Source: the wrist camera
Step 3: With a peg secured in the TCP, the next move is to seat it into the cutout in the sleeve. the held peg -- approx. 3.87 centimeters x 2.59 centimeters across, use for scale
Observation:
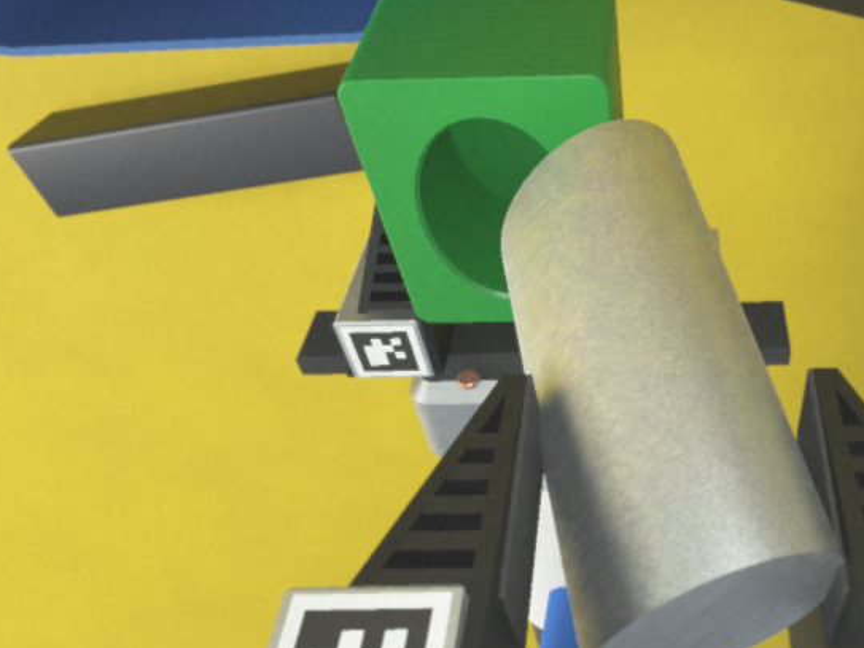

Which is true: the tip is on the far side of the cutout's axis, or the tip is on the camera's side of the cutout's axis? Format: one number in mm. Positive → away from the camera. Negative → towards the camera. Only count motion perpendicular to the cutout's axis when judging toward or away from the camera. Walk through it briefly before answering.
Tip at [589, 214], cutout at [500, 217]
Gap along the axis ≈ 6.6 mm
Pushed straight in, it lands at [591, 188]
Its miss has a component of 43.1 px towards the camera
Scale that way ≈ 4.57 px/mm
Offset = 43.1 / 4.57 = 9.4 mm
Answer: -9.4

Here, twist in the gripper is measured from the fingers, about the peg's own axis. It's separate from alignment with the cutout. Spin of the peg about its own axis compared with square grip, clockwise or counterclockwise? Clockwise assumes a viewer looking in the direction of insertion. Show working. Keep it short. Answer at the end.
Across its tip, its midline runs from [514, 197] to [657, 229]
Square in the fingers, that would run from [509, 230] to [667, 198]
So it's rolled about 32° clockwise
Answer: clockwise

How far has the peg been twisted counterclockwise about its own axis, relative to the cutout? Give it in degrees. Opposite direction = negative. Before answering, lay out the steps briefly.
Across its tip, its midline runs from [514, 197] to [657, 229]
Matched to the cutout, that would run from [509, 230] to [667, 199]
So it's rolled about 31° clockwise
Answer: -31

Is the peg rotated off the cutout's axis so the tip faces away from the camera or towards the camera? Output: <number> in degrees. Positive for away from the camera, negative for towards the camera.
-2

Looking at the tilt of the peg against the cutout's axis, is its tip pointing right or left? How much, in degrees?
15° left

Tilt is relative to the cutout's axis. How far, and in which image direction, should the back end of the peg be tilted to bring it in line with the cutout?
15° to the left
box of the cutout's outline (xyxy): [418, 122, 577, 295]
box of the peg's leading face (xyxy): [501, 119, 679, 293]
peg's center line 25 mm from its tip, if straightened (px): [580, 333]
